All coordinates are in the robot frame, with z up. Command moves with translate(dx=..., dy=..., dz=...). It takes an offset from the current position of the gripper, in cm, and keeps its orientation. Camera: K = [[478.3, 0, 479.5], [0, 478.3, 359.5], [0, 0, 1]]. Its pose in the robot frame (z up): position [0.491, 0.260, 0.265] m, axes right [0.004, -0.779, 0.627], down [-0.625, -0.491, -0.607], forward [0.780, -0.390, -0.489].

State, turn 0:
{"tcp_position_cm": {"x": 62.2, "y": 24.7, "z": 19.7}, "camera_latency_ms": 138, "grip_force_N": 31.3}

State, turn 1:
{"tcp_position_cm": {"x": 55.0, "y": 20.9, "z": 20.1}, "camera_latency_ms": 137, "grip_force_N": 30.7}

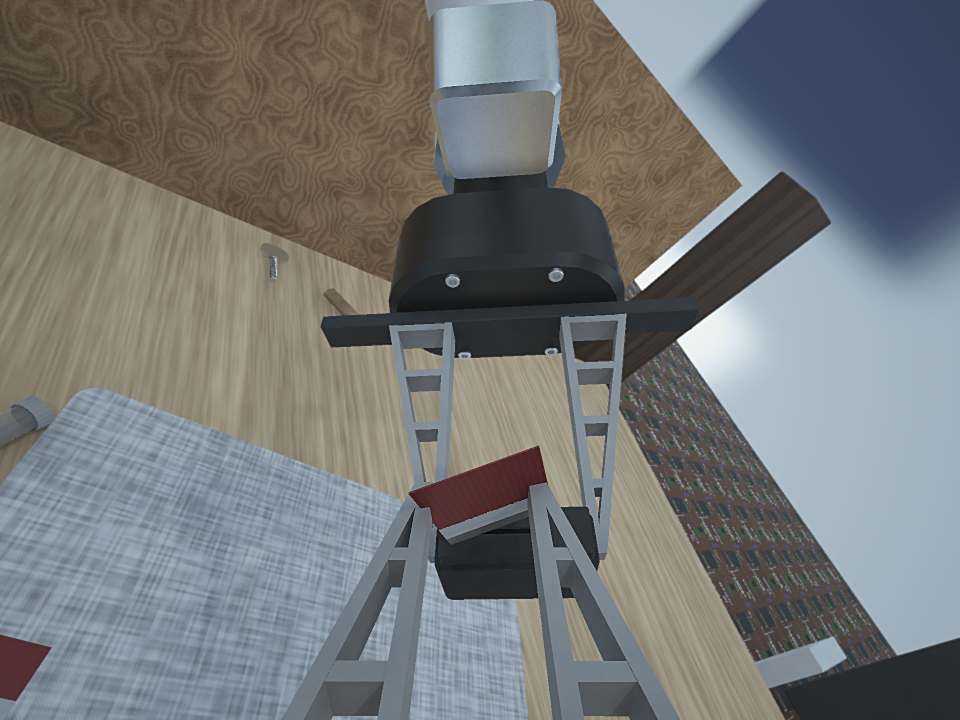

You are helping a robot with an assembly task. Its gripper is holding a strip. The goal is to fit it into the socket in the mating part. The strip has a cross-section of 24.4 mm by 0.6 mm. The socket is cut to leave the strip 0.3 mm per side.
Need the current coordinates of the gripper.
{"x": 55.0, "y": 20.9, "z": 20.1}
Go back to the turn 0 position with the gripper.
translate(dx=7.2, dy=3.8, dz=-0.4)
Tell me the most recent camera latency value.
137 ms
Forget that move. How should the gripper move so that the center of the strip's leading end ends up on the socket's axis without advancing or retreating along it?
translate(dx=0.0, dy=-0.2, dz=0.2)
